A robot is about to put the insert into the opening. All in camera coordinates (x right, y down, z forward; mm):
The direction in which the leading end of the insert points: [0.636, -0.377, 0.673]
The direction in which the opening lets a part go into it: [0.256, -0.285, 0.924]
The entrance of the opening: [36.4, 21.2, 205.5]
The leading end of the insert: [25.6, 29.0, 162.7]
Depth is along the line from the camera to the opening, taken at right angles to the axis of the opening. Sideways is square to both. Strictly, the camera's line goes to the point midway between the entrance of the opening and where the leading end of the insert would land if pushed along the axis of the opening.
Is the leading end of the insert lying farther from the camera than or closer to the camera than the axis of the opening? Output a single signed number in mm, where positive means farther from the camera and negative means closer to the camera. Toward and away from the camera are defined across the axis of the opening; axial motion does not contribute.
-5.2
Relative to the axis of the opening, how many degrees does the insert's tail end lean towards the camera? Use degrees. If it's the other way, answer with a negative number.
-14.4
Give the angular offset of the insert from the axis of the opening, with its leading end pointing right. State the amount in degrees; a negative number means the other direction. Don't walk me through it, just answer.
22.9
